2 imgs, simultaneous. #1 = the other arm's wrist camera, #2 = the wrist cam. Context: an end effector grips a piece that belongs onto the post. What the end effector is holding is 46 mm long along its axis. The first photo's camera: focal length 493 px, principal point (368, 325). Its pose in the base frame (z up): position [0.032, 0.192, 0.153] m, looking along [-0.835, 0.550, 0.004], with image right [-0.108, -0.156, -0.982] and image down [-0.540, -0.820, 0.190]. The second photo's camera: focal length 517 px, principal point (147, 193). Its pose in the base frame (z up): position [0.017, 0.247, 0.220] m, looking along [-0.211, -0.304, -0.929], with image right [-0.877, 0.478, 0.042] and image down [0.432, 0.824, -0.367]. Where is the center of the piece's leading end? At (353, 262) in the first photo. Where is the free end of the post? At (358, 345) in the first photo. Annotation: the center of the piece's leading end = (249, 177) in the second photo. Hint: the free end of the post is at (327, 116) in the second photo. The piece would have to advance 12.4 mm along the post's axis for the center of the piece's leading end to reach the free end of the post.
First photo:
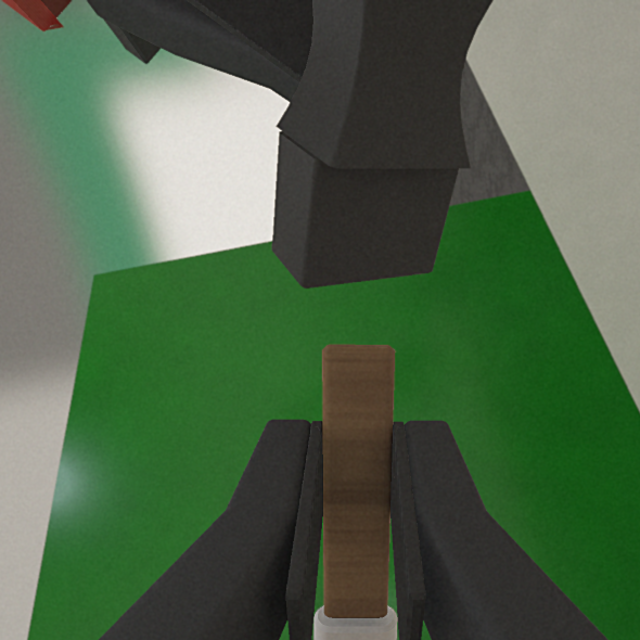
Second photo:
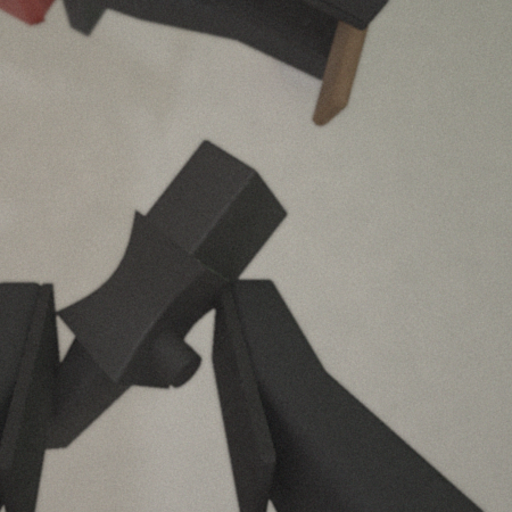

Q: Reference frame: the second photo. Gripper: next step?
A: Swing the piece's back end 21° to the right and 5° nearer to the camera, pivoting on its leading end. Turn it 31° clockwise, as seen from its back end. Shift the piece 8 mm to the right and 2 mm further from the camera. Then push it straight on.

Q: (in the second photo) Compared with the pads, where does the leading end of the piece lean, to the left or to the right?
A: Right

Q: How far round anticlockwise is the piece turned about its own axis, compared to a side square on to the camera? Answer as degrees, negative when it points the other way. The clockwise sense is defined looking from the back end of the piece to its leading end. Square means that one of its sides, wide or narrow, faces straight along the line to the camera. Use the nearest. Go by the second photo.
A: 28
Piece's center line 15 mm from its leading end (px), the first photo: (375, 128)
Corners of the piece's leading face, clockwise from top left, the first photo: (269, 250), (392, 240), (434, 273), (302, 290)
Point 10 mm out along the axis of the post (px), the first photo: (359, 274)
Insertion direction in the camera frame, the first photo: [-0.02, 0.97, 0.22]
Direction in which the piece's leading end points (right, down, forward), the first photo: [-0.16, 0.83, 0.54]
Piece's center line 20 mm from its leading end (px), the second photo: (162, 290)
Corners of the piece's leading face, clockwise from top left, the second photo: (203, 136), (257, 170), (290, 214), (242, 183)
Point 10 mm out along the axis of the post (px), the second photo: (309, 181)
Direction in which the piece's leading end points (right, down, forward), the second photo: [0.61, -0.79, 0.00]
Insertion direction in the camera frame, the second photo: [0.31, -0.94, 0.17]
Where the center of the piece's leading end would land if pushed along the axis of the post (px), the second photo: (273, 98)
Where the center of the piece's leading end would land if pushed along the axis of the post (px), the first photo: (352, 364)

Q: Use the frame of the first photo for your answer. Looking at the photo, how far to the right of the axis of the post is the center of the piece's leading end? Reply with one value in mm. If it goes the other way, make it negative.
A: -1

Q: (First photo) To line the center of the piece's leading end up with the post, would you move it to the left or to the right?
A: Right
